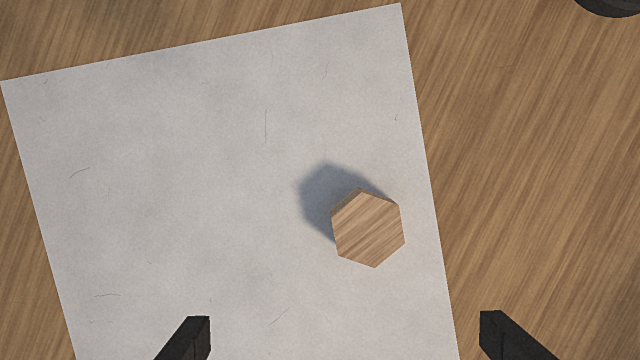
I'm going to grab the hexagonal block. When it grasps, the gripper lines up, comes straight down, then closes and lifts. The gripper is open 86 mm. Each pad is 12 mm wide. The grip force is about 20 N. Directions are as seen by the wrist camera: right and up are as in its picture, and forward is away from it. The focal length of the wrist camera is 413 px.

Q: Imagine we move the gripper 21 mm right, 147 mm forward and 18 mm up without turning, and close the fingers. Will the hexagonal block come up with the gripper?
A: Yes
